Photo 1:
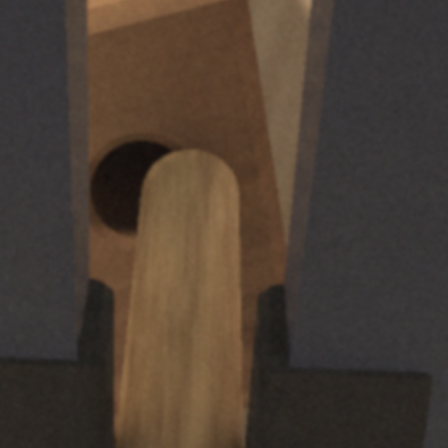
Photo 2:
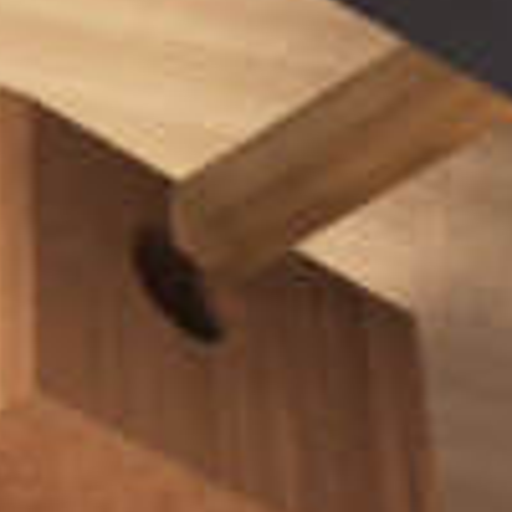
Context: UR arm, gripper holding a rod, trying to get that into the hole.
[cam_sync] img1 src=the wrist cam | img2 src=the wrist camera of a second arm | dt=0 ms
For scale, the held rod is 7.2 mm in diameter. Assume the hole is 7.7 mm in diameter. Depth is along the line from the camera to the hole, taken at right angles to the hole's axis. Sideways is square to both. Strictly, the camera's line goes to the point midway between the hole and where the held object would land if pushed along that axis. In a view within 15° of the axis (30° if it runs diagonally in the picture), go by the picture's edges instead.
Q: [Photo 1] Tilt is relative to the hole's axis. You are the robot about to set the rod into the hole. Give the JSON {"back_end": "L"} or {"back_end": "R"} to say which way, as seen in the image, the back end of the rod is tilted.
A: {"back_end": "L"}
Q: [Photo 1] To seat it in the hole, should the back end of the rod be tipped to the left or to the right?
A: right
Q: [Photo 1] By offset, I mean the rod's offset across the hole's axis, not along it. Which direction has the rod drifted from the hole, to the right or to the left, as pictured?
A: It has drifted to the right.
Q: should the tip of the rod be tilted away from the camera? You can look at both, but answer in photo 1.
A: yes
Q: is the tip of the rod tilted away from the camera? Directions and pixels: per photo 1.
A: no
